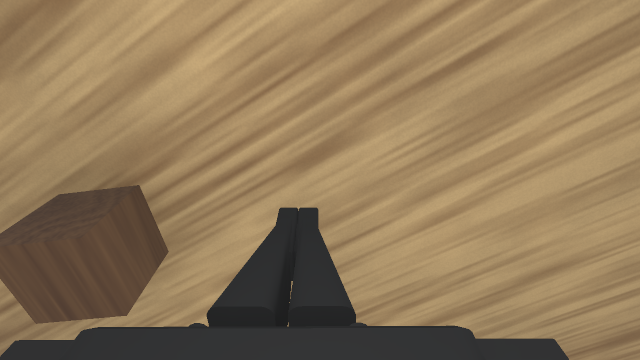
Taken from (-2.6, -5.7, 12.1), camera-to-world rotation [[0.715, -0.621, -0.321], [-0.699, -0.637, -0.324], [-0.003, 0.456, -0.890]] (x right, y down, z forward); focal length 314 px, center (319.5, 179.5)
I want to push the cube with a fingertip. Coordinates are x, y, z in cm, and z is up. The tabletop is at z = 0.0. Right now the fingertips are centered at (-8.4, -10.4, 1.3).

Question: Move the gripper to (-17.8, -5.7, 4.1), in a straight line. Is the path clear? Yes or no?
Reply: No
